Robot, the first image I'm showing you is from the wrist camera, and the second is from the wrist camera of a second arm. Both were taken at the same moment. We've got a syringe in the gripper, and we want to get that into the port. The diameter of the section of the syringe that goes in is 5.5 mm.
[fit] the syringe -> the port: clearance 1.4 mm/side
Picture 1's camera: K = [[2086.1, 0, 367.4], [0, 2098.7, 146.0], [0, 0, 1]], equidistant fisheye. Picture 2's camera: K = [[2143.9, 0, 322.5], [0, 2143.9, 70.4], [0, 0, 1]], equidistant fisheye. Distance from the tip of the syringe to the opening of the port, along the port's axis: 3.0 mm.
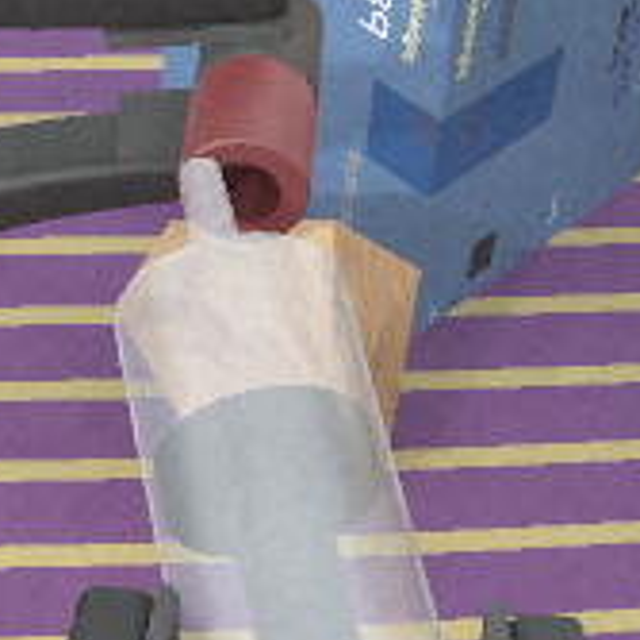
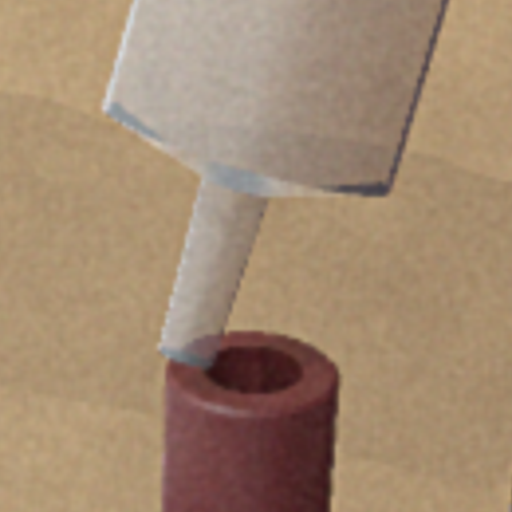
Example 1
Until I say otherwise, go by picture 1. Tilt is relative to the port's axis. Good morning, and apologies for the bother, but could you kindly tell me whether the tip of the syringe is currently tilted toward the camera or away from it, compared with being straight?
Toward

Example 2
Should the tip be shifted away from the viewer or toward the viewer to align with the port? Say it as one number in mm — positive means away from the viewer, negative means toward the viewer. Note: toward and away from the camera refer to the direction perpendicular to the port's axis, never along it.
4.6

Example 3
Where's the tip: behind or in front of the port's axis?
In front

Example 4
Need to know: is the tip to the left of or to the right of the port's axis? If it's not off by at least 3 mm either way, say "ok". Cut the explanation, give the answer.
Left

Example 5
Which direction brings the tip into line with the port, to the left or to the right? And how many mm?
5.0 mm right

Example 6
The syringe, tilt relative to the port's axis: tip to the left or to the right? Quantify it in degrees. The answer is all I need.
17° left
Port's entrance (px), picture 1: (243, 193)
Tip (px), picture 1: (198, 171)
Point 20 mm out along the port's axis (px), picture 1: (227, 319)
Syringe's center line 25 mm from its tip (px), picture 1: (243, 367)
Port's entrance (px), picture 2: (252, 369)
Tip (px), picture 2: (185, 357)
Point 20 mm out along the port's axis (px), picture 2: (264, 144)
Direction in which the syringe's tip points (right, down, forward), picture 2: [-0.29, 0.95, 0.09]
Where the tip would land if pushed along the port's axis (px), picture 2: (184, 390)
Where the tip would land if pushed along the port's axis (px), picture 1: (201, 153)

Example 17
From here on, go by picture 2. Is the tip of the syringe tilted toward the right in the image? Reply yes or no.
no
